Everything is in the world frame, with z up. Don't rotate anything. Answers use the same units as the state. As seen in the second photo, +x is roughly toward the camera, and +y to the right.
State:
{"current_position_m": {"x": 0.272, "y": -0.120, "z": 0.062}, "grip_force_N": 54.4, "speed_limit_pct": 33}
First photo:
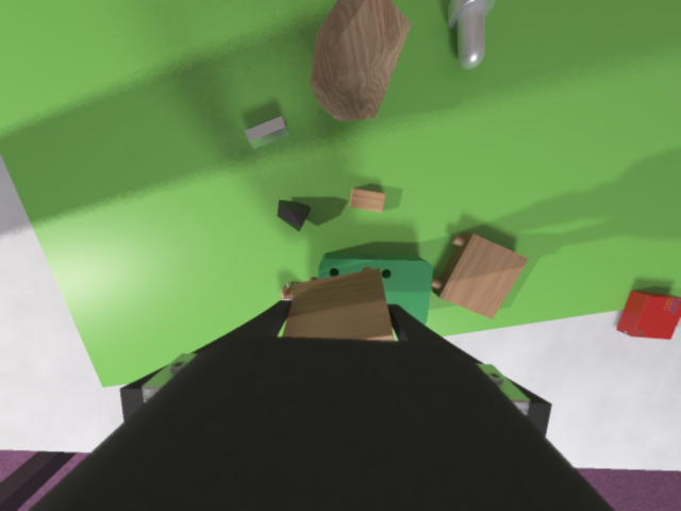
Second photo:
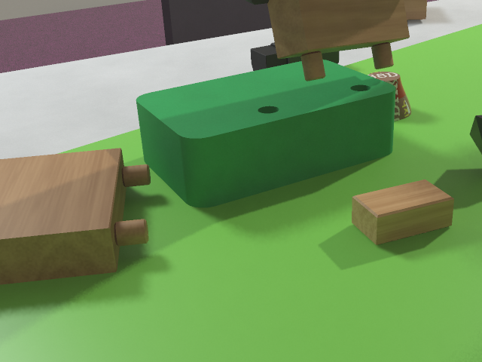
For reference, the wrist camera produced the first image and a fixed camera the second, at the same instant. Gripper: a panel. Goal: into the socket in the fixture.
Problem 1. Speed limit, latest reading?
33%
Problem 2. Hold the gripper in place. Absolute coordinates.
{"x": 0.272, "y": -0.120, "z": 0.062}
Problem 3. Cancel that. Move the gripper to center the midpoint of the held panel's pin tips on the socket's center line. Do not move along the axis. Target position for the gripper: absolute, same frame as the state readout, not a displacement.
{"x": 0.280, "y": -0.134, "z": 0.062}
